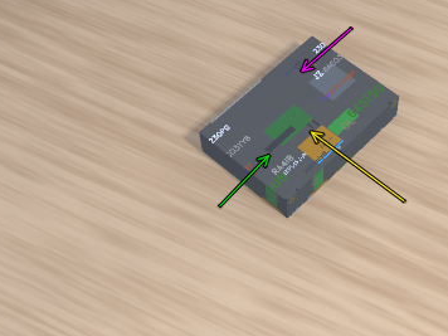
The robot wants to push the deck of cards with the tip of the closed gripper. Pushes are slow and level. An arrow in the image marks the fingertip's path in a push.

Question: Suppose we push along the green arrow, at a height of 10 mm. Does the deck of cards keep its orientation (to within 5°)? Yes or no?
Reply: Yes
